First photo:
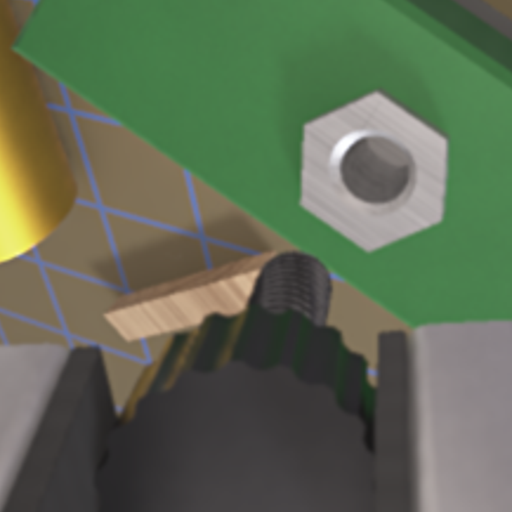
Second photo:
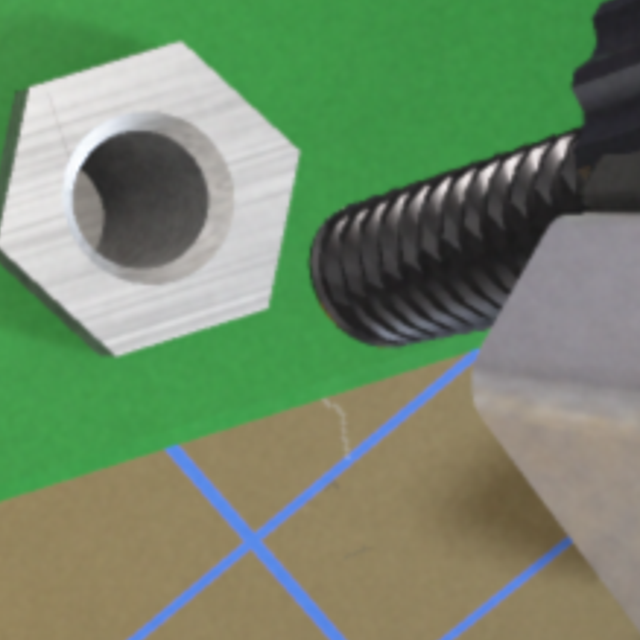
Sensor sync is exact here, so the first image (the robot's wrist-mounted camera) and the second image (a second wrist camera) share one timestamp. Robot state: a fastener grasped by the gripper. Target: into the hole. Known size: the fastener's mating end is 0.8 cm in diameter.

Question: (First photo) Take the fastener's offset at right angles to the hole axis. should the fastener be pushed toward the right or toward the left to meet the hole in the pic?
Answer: toward the right
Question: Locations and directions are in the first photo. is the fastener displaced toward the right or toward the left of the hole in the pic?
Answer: toward the left
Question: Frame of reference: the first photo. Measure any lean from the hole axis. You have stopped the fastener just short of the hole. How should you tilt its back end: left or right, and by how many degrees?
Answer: Left, 11.7°
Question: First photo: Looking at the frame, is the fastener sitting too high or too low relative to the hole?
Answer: Too low
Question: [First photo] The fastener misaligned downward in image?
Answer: Yes
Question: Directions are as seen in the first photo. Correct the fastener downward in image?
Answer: No
